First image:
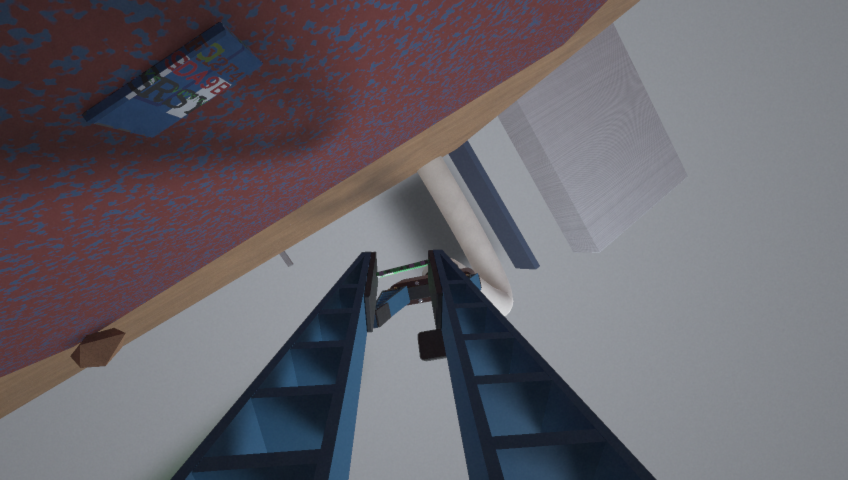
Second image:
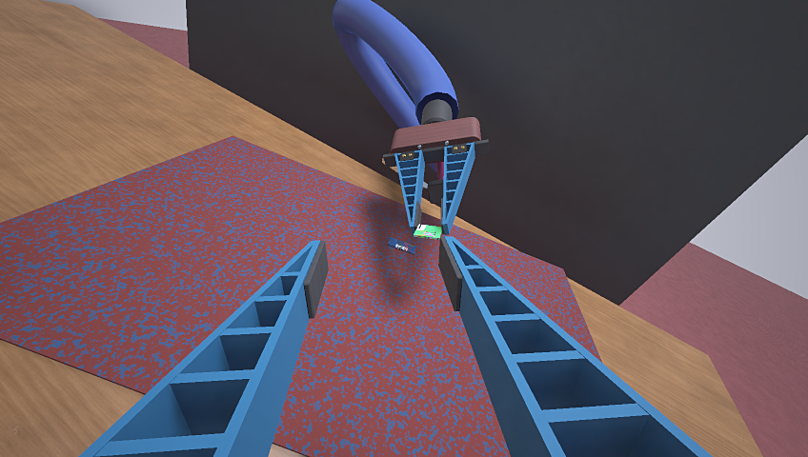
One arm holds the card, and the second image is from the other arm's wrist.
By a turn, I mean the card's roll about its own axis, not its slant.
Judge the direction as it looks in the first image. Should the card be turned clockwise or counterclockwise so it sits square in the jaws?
Clockwise
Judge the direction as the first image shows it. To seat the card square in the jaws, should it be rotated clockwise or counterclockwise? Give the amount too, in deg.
12 degrees clockwise
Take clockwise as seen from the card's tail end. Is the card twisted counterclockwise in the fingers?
Yes
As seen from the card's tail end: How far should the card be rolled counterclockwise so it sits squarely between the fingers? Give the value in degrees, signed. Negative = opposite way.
-12
